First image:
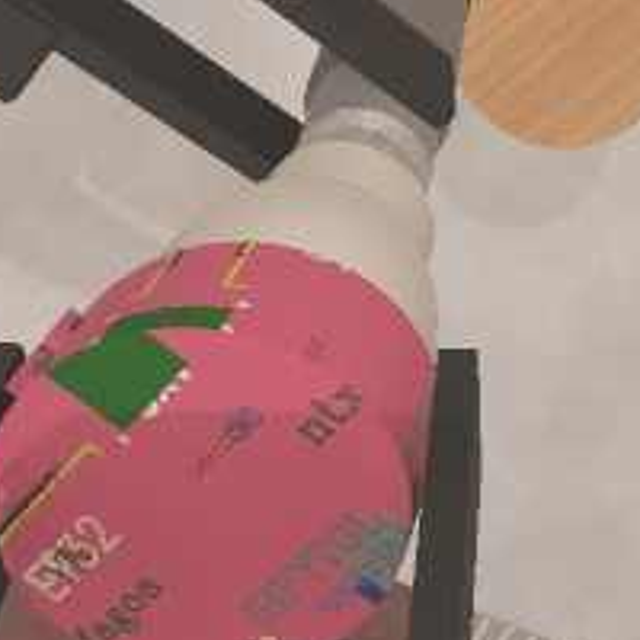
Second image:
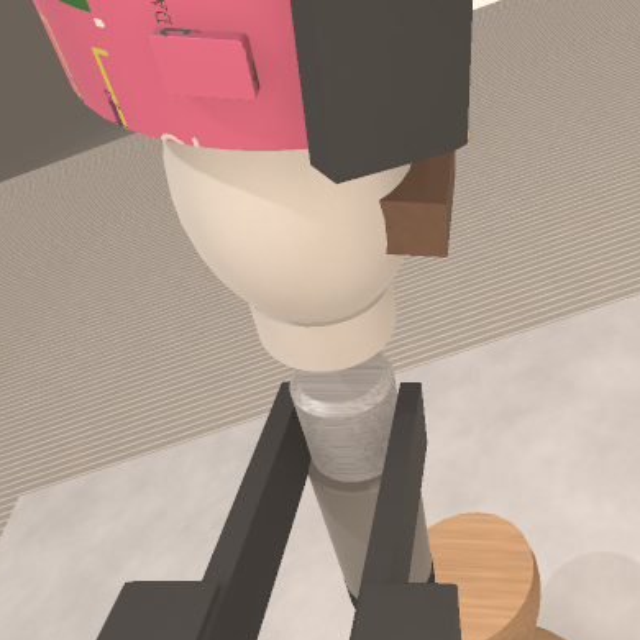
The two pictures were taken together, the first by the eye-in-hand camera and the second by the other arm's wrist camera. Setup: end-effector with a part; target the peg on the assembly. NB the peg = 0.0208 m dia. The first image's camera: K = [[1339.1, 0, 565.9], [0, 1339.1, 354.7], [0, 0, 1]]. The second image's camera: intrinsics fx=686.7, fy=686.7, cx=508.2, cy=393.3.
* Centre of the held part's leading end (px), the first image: (349, 221)
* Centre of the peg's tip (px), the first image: (360, 178)
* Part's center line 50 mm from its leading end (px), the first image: (241, 427)
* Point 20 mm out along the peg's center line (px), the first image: (343, 243)
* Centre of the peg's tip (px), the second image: (340, 372)
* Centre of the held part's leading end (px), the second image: (328, 321)
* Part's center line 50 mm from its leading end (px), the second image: (271, 49)
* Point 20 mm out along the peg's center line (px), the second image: (321, 292)
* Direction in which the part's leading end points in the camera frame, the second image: [-0.06, 0.61, 0.79]
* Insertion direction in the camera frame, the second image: [0.00, 0.69, 0.73]
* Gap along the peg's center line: 13.4 mm
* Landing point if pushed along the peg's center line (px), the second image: (340, 372)
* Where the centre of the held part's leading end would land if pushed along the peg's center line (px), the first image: (360, 178)
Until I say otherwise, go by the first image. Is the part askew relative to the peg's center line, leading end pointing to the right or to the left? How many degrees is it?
Right, 7°
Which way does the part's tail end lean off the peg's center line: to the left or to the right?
Left
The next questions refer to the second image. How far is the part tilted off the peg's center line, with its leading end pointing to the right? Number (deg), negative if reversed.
-1
